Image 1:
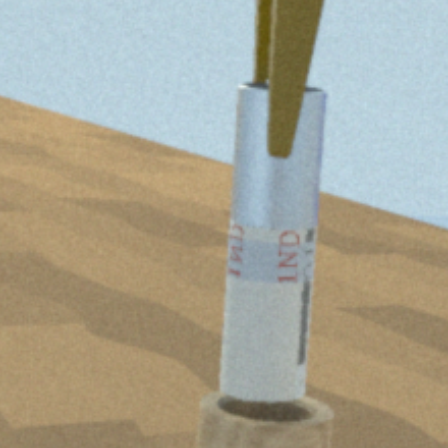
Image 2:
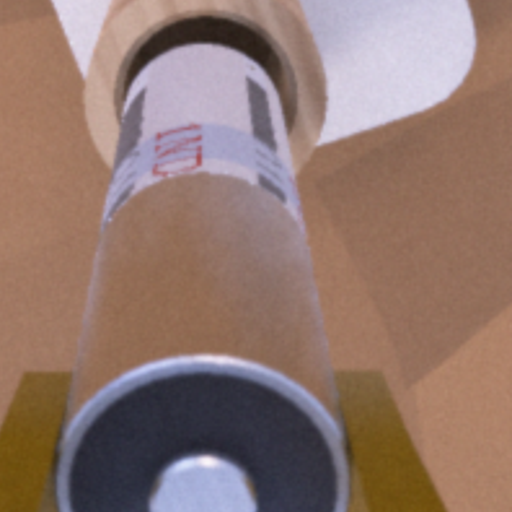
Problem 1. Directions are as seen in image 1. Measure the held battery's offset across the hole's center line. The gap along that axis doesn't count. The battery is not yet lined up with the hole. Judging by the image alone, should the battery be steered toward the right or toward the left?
Toward the right
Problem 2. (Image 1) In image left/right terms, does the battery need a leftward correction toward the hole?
No
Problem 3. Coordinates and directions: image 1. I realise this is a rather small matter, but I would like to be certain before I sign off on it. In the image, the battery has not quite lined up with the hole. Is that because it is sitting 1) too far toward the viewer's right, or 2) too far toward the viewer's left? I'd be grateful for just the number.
2
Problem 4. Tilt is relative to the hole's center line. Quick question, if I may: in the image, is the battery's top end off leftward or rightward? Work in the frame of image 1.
It is off 2° leftward.
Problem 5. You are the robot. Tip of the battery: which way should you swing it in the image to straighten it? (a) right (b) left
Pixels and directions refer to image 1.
b
